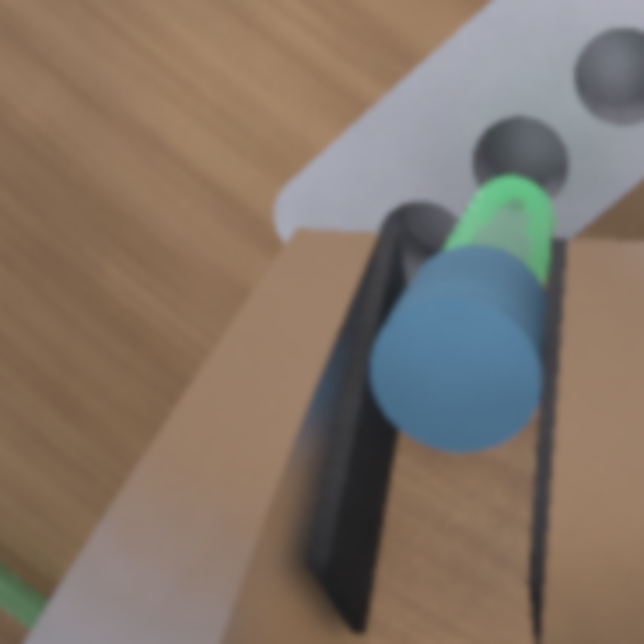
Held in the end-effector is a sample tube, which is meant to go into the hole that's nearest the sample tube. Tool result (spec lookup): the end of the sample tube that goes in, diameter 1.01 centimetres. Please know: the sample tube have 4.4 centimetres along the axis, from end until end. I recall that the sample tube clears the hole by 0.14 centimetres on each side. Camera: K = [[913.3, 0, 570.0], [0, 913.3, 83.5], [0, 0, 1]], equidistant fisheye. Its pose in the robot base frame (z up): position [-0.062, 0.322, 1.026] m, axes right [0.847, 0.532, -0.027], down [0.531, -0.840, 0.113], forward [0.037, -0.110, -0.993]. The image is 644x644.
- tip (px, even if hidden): [511, 217]
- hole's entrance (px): [520, 164]
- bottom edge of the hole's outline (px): [520, 211]
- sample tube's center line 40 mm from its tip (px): [463, 354]
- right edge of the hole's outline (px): [569, 164]
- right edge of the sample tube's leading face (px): [550, 217]
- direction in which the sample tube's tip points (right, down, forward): [0.03, -0.11, 0.99]

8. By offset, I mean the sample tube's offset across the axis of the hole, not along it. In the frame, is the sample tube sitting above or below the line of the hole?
Below

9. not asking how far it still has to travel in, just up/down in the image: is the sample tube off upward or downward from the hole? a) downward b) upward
a

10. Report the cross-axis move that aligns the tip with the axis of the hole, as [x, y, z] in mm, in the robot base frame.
[-1.9, 2.5, 0.0]

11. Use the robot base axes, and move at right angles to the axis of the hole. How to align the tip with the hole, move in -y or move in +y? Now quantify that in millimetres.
+y, 2.5 mm

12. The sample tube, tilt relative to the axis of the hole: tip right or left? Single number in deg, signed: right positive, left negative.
0.0

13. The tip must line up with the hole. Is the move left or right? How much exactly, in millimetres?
left, 0.3 mm

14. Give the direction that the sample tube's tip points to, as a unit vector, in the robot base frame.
[0.00, 0.00, -1.00]

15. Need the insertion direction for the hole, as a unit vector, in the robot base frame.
[0.00, 0.00, -1.00]
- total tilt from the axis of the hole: 0.0 degrees
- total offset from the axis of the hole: 3.1 mm
